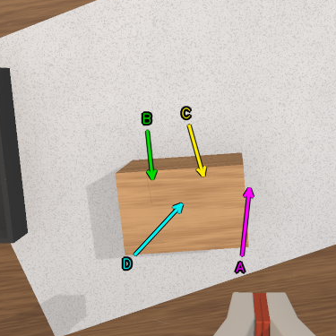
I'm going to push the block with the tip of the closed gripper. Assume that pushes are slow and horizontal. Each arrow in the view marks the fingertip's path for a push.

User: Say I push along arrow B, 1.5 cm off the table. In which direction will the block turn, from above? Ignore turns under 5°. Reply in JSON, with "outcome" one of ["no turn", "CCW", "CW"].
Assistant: {"outcome": "CCW"}

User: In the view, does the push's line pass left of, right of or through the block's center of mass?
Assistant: Left of it

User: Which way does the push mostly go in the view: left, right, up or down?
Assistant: down

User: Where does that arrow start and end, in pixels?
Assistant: From (147, 131) to (152, 178)
